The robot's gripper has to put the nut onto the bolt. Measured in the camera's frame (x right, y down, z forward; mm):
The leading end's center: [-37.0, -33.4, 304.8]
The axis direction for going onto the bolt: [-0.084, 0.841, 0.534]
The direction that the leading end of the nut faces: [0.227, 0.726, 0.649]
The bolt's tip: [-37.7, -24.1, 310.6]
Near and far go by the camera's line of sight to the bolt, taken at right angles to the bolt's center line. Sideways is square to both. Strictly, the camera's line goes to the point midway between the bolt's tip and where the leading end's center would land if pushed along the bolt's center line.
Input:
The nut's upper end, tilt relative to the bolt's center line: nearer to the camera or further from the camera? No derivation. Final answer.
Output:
nearer
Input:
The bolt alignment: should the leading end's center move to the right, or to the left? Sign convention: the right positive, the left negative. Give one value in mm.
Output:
0
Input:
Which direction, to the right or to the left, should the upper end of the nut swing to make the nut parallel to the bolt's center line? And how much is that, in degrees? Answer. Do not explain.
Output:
right, 18.7°
